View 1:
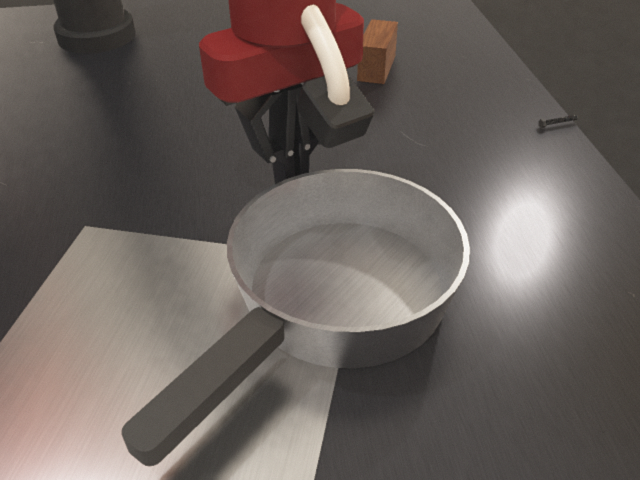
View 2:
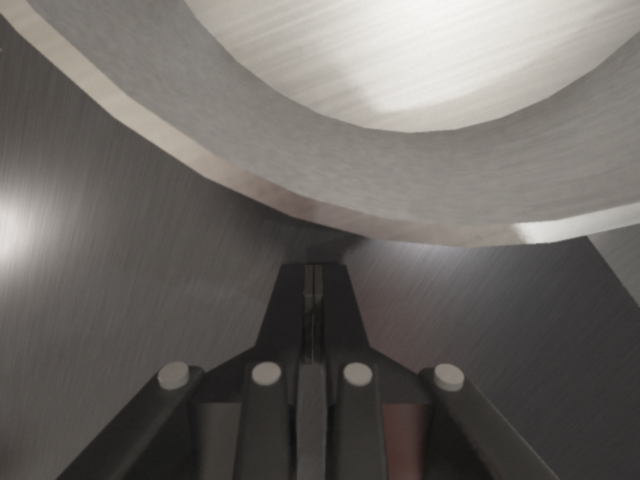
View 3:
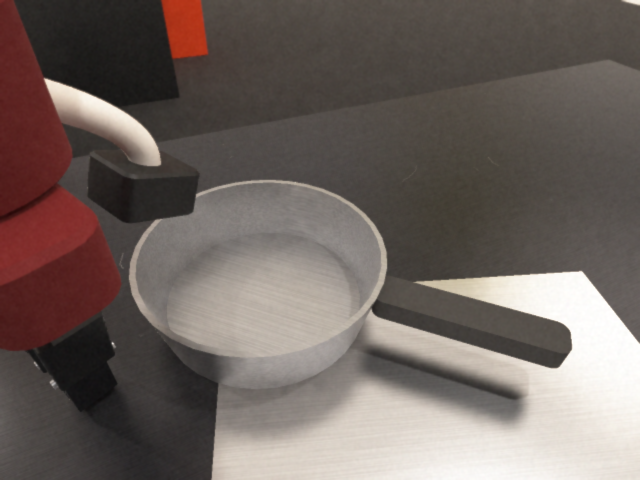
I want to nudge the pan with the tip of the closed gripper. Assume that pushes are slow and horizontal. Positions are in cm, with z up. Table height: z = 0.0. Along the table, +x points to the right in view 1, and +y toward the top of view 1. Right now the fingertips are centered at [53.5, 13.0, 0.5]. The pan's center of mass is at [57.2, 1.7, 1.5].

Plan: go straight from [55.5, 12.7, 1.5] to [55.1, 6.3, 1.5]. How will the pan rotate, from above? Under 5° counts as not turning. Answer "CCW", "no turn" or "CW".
CCW
